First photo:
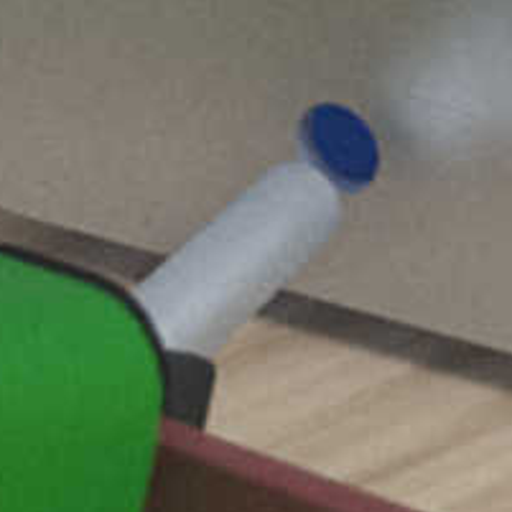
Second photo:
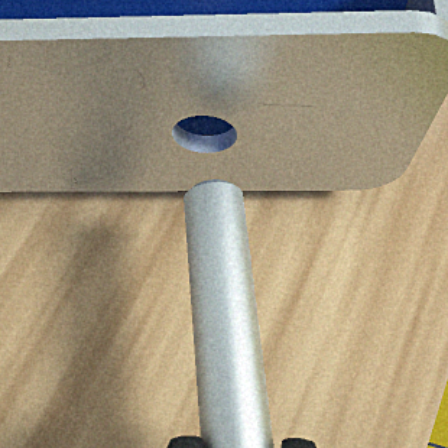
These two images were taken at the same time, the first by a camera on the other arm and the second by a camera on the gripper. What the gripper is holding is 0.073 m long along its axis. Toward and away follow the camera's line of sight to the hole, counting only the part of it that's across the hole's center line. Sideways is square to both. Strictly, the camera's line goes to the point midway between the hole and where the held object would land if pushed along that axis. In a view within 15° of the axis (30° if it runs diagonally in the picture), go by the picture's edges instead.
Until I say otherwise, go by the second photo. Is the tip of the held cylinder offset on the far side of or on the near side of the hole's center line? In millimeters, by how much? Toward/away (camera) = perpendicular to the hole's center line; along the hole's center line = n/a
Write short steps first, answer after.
The second photo: tip at (212, 190), hole at (204, 135)
The first photo: tip at (304, 199), hole at (336, 149)
Let g be the gap along the axis, d the offset away from the second photo's camera, and s the offset to the right in the second photo
s ≈ 2.2 mm
In the second photo it looks 11.3 mm out along the axis: 0.83 g + 0.55 d - 0.01 s = 11.3
In the first photo it looks 3.1 mm across the axis (down is positive): 0.67 d + 0.74 s = 3.1
Solving: g = 12.2 mm, d = 2.2 mm
=> Far side, 2.2 mm

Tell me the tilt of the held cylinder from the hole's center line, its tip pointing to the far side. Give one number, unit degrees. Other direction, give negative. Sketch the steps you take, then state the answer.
If it were straight, the held cylinder would be seen about 62° from end-on
It's seen about 61° from end-on
Its back end leans 62 - 61 = 1° to the near side, so its tip points to the far side
=> 1

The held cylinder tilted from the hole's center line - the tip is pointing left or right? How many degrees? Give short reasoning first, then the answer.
Tip at (212, 190)
30 mm back along its center line: (226, 331)
If it were straight, that would be at (207, 332)
The difference has a component of 18.8 px right
At about 5.33 px/mm, that's 18.8 / 5.33 = 3.5 mm
Its back end leans asin(3.5 / 30) = 7° that way, so its tip points left
=> Left, 7°
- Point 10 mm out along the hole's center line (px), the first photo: (299, 175)
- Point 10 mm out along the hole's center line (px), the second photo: (202, 176)
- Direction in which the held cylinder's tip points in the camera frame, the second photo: [-0.10, -0.92, 0.39]
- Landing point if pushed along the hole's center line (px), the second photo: (214, 141)
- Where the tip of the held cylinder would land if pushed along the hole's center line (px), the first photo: (348, 167)
